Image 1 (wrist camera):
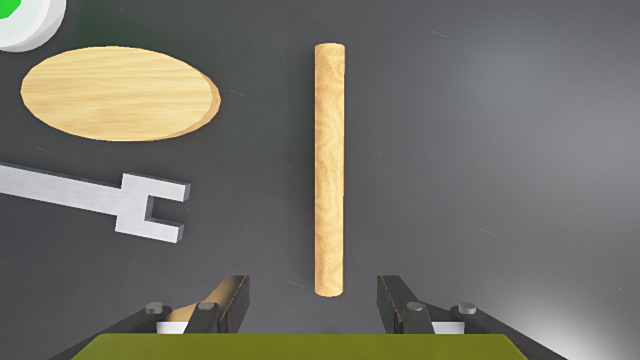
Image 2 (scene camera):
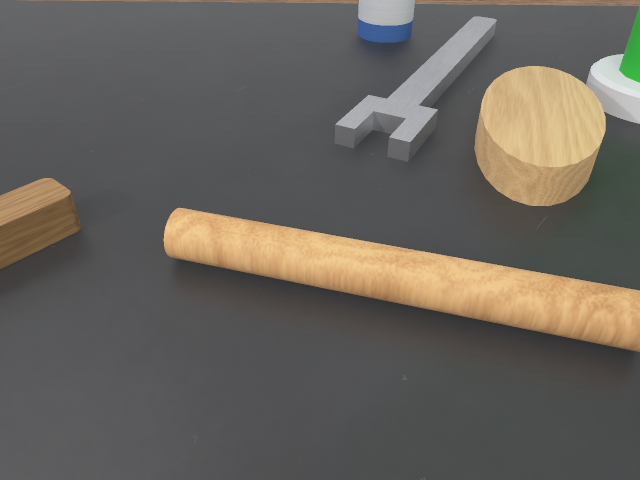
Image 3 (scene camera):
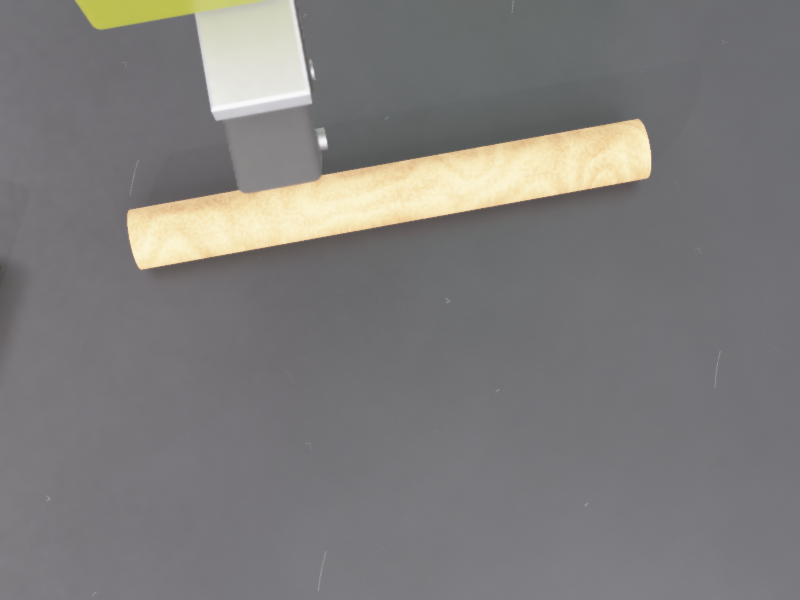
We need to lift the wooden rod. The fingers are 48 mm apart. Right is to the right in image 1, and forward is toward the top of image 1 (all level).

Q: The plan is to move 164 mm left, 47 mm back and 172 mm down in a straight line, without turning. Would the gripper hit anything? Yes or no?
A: No
